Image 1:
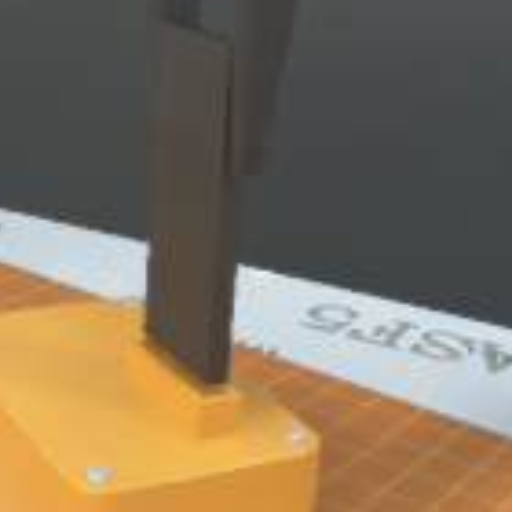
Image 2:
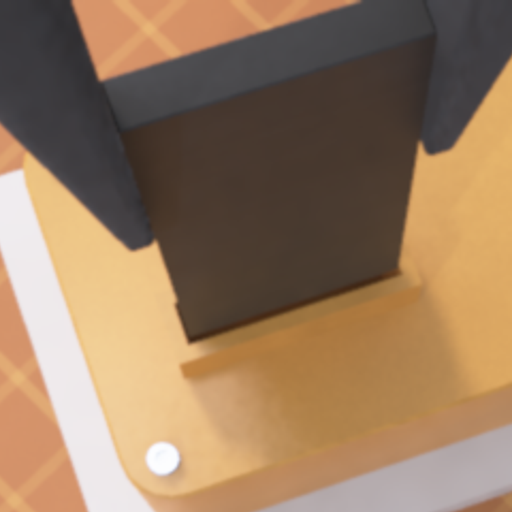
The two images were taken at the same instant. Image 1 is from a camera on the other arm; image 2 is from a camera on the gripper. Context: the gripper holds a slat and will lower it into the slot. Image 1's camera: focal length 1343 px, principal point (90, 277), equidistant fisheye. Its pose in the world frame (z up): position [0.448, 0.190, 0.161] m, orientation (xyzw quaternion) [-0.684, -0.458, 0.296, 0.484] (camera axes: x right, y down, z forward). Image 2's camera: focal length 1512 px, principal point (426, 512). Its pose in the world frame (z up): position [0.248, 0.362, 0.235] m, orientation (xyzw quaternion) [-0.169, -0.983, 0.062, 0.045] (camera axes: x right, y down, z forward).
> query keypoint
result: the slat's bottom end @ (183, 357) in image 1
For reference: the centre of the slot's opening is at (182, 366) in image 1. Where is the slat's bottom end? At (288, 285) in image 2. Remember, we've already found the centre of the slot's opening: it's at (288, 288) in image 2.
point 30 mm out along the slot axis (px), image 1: (192, 224)
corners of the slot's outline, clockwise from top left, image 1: (138, 341), (163, 338), (229, 393), (203, 398)
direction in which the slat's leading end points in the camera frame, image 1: [-0.04, 0.93, 0.36]
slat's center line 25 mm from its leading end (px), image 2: (283, 219)
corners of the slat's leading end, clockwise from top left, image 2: (176, 302), (385, 234), (398, 268), (189, 337)
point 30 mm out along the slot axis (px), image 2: (282, 208)
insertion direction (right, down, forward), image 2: [-0.07, 0.14, 0.99]
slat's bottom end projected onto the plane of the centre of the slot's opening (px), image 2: (288, 289)
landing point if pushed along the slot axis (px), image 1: (183, 366)
